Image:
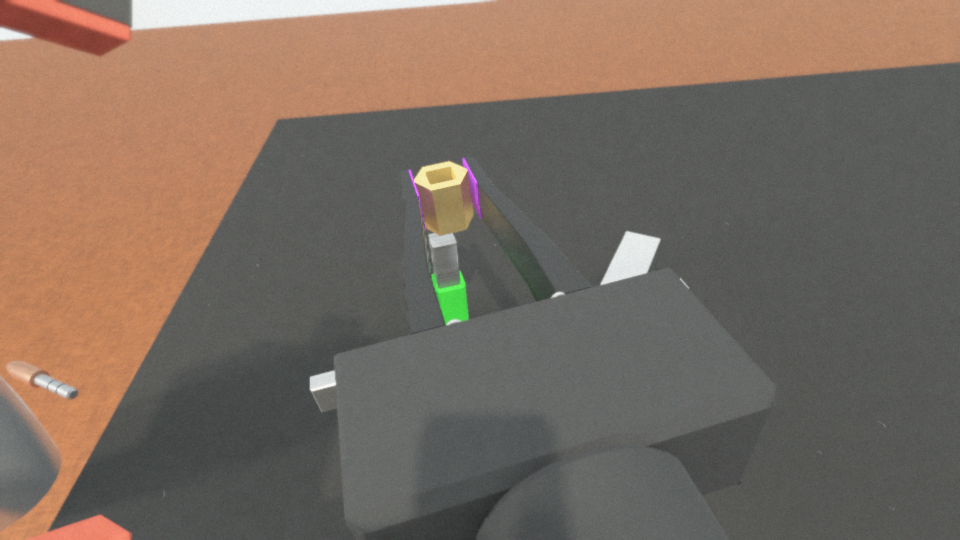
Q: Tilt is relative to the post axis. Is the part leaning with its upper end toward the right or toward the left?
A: Its upper end is leaning toward the left.

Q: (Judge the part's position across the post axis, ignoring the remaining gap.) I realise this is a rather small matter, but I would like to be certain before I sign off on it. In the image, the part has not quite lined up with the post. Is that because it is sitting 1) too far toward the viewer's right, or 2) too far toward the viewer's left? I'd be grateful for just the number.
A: 1
